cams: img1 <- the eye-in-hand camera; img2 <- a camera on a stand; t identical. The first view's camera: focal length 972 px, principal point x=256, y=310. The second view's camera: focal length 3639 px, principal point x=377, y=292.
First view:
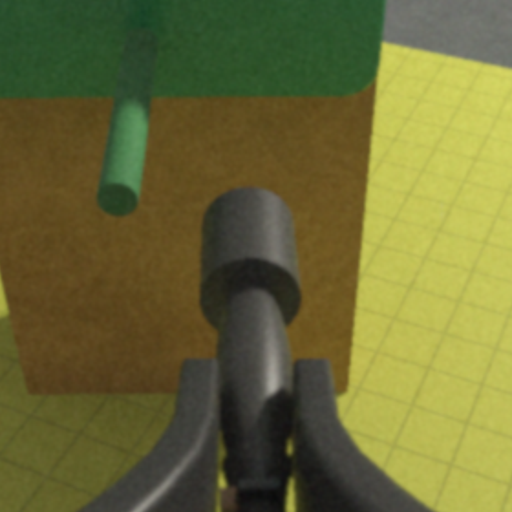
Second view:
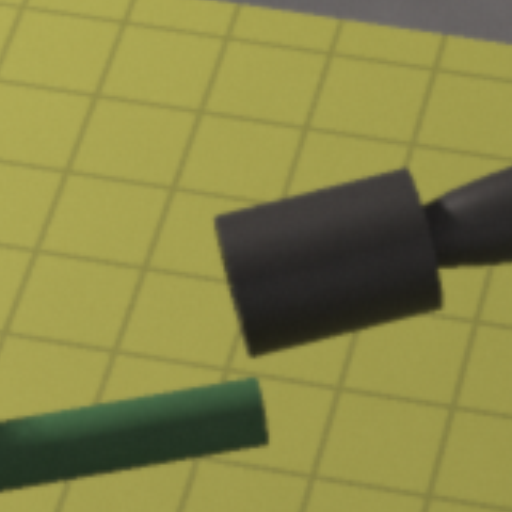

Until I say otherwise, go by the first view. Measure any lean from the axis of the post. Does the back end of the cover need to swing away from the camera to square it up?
Yes
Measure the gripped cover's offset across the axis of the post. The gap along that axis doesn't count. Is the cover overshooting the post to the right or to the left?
right
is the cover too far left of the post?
no
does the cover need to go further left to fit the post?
yes
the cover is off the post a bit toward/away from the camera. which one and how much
away, 2.8 mm
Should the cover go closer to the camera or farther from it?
Closer
